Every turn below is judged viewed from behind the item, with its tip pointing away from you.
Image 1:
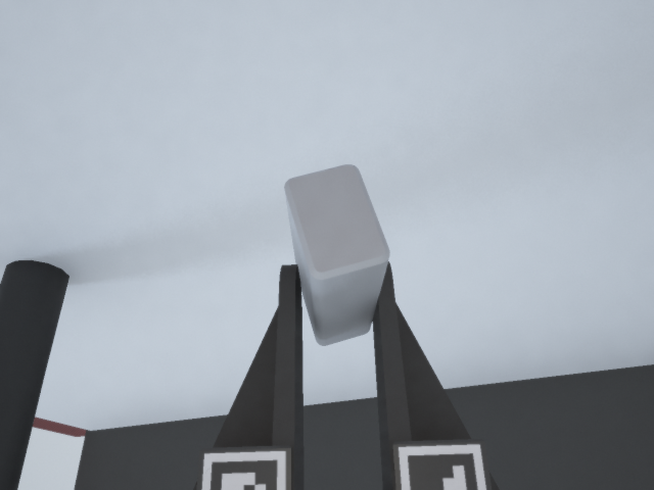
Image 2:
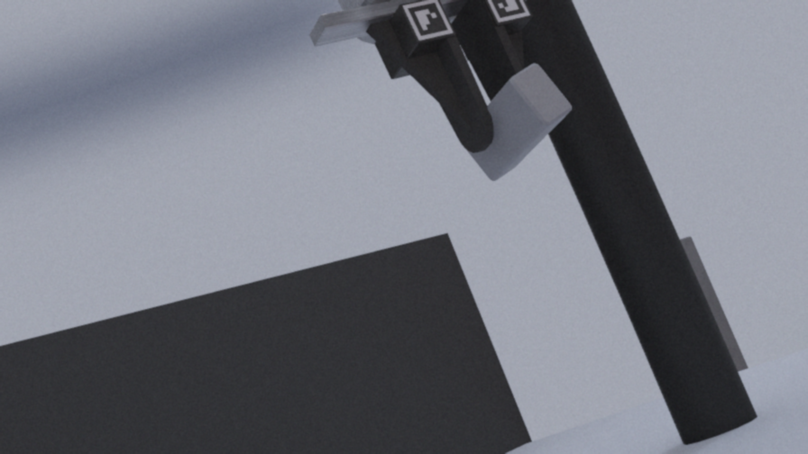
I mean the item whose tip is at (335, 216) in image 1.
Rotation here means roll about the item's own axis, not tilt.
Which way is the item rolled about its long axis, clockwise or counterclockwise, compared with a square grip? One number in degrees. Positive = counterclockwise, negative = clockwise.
-15.0
